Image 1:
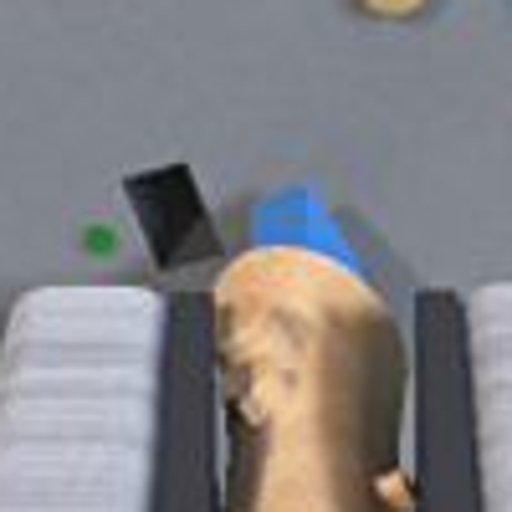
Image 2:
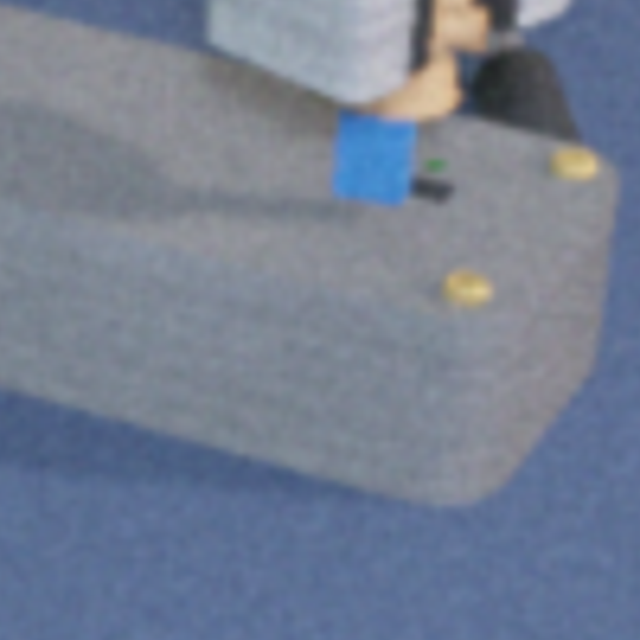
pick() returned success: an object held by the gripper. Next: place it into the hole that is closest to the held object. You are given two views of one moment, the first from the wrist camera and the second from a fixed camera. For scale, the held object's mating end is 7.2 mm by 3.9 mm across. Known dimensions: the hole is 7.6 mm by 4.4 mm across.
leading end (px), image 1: [304, 232]
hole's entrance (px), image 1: [173, 217]
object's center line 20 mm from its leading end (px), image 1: [312, 443]
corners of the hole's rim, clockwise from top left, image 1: [120, 178], [186, 160], [225, 254], [160, 273]
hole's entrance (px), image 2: [417, 186]
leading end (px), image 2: [371, 192]
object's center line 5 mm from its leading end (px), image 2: [375, 148]
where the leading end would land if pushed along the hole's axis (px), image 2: [369, 214]
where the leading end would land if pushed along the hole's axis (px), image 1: [304, 207]
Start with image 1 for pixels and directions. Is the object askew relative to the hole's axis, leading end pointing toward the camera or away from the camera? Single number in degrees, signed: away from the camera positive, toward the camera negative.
0
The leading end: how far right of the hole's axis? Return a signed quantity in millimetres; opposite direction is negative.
8
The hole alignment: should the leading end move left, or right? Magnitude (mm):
left, 8 mm
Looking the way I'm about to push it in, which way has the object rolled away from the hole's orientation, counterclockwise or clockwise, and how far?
Counterclockwise, 10°.
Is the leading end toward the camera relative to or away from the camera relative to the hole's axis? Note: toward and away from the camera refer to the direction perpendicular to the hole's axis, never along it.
toward
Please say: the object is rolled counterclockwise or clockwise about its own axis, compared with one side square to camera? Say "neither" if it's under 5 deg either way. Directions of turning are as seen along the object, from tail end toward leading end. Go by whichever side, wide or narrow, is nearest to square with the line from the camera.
counterclockwise
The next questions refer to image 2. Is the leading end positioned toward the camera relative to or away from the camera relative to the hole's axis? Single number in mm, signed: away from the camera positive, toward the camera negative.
-7
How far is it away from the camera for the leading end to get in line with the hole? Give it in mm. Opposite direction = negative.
7
